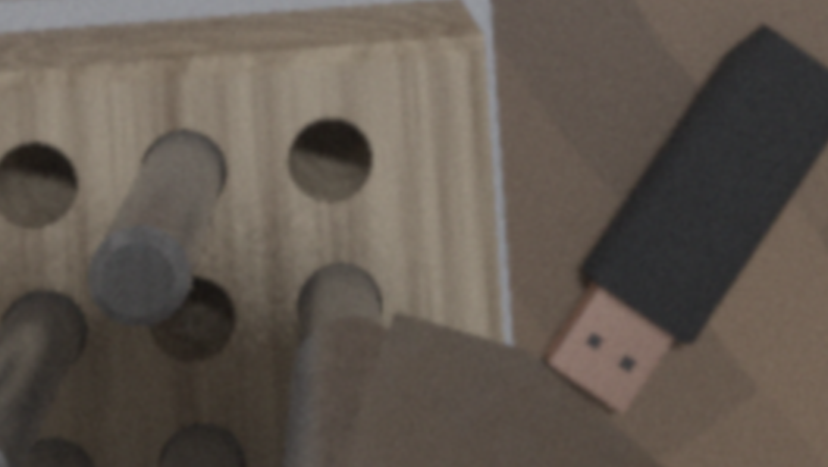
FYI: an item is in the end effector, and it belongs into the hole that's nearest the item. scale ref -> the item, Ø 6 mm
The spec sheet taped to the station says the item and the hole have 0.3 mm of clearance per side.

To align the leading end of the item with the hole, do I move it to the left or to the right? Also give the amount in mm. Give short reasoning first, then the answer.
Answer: Tip at (350, 370), hole at (330, 160)
Gap along the axis ≈ 44.4 mm
Pushed straight in, it lands at (346, 185)
Its miss has a component of 16.4 px to the right
Scale that way ≈ 12.92 px/mm
Offset = 16.4 / 12.92 = 1.3 mm
Final answer: Left, 1.3 mm
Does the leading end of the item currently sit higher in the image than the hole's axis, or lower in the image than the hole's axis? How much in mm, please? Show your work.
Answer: Tip at (350, 370), hole at (330, 160)
Gap along the axis ≈ 44.4 mm
Pushed straight in, it lands at (346, 185)
Its miss has a component of 25.5 px toward the bottom of the picture
Scale that way ≈ 12.9 px/mm
Offset = 25.5 / 12.9 = 2.0 mm
Final answer: Lower, 2.0 mm
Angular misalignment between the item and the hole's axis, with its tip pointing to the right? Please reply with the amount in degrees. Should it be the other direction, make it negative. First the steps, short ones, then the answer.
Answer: Tip at (350, 370)
10 mm back along its center line: (351, 440)
If it were straight, that would be at (352, 440)
The difference has a component of 0.2 px to the left
At about 21.69 px/mm, that's 0.2 / 21.69 = 0.0 mm
Its rear end leans asin(0.0 / 10) = 0° that way
Final answer: 0
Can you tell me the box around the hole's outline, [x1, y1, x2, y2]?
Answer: [287, 117, 373, 202]
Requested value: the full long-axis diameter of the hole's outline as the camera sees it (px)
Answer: 87 px
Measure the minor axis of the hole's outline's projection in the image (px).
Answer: 85 px
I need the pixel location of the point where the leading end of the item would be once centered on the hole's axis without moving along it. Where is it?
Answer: (326, 333)
